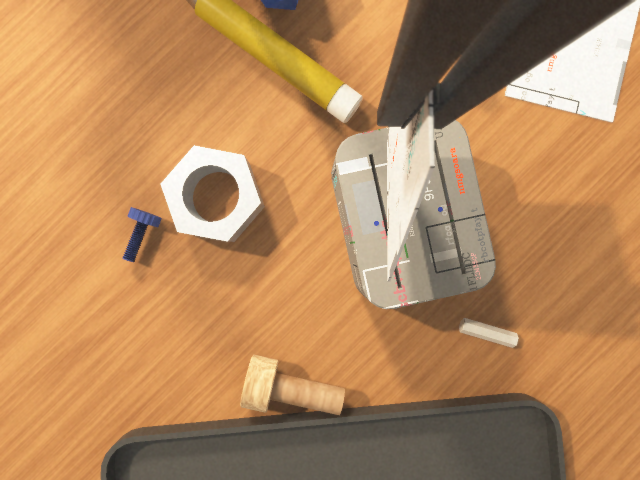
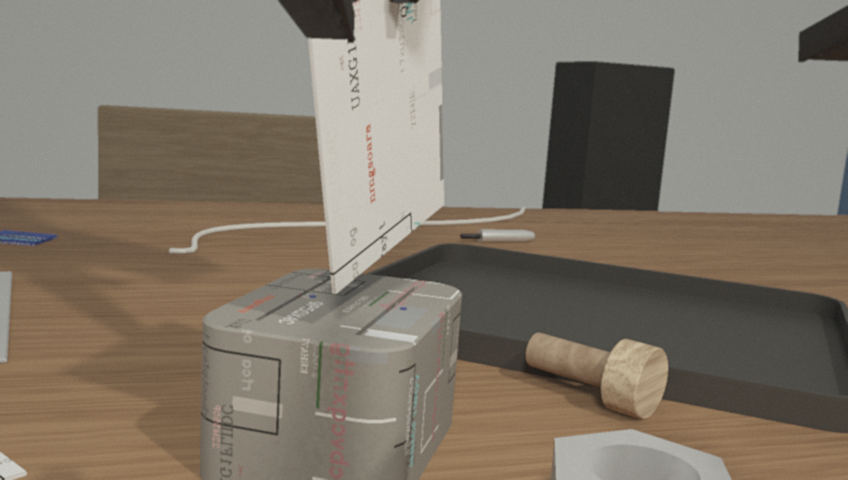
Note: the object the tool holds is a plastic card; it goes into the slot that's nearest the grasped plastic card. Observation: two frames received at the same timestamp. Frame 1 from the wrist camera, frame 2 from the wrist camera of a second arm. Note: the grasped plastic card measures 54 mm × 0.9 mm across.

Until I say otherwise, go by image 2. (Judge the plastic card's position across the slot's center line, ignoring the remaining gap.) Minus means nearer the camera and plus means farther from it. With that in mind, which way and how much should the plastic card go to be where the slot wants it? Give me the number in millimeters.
+3.8 mm

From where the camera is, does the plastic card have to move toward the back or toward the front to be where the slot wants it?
back

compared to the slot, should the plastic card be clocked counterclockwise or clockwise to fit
counterclockwise

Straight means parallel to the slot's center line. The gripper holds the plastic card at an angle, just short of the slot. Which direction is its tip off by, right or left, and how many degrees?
Right, 6 degrees

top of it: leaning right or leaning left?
left

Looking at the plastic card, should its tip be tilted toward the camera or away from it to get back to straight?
toward

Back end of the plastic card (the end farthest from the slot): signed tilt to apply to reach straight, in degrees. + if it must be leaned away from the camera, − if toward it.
18°

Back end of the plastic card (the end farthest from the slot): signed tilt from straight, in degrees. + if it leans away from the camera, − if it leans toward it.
-18°
